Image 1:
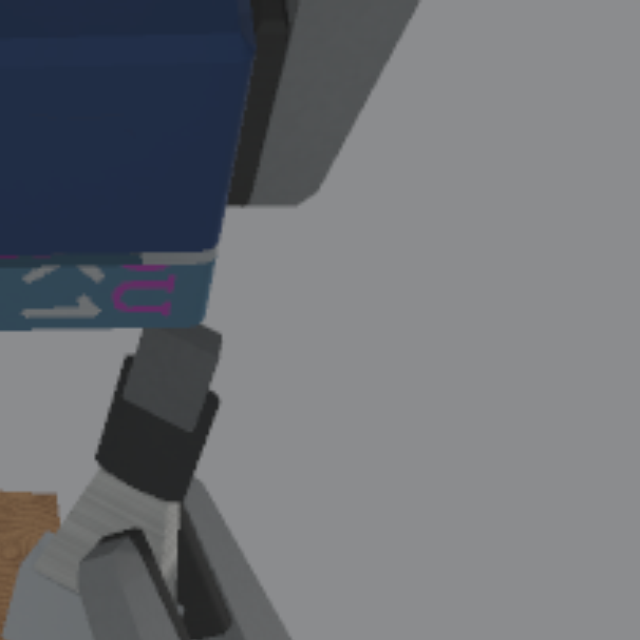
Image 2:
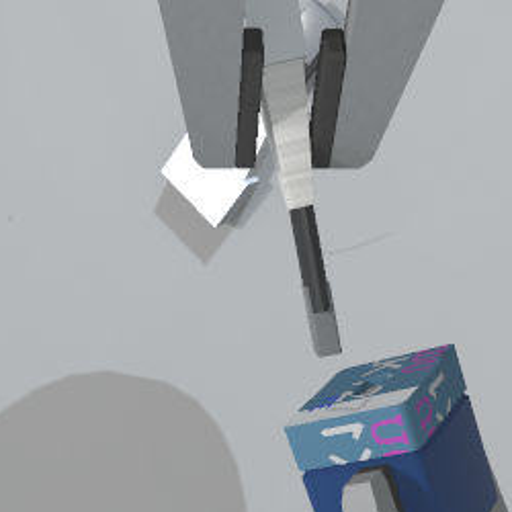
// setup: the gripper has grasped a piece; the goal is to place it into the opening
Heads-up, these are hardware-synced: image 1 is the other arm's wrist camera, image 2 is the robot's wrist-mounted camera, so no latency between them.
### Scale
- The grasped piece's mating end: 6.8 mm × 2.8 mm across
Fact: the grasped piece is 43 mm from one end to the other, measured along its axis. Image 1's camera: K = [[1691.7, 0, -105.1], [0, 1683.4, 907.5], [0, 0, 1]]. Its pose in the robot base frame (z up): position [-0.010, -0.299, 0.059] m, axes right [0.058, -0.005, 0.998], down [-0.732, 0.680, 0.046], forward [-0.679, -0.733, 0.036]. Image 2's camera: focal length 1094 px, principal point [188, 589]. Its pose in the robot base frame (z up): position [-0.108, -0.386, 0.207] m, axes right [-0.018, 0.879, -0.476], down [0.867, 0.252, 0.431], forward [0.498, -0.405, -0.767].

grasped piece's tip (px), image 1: [188, 330]
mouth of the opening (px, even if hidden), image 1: [58, 243]
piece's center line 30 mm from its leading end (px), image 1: [107, 574]
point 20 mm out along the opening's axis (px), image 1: [45, 419]
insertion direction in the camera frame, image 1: [-0.03, -0.41, -0.91]
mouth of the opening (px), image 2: [369, 384]
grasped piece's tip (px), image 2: [327, 352]
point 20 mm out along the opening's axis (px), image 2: [321, 235]
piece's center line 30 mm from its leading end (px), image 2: [278, 86]
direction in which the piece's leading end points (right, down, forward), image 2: [0.22, 0.93, 0.31]
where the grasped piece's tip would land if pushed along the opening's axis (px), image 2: [348, 415]
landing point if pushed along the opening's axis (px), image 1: [202, 253]
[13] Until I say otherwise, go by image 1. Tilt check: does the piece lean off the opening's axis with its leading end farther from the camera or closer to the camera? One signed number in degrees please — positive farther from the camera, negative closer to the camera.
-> 6.1
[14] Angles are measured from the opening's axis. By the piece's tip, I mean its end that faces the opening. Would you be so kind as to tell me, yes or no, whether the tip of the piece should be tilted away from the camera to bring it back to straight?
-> No
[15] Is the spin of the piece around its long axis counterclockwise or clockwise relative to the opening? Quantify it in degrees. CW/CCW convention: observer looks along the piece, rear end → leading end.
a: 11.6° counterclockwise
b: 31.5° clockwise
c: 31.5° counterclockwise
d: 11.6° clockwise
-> c
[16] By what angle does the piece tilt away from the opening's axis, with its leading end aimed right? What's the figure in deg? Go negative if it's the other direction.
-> 7.0
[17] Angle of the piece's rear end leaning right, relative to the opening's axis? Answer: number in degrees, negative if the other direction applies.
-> -7.0
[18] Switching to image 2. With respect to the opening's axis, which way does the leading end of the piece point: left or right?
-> left
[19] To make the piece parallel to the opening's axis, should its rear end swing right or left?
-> left
